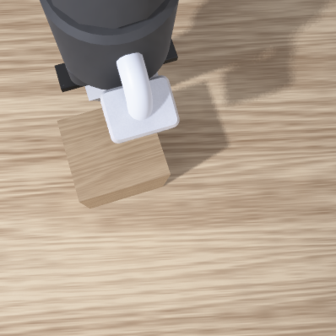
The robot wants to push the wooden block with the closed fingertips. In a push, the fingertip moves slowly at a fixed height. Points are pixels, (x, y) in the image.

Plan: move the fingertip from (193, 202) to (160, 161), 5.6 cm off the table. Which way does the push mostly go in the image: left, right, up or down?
up

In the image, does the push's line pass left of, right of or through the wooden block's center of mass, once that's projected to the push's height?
Right of it

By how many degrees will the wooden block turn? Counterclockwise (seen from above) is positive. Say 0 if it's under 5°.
16
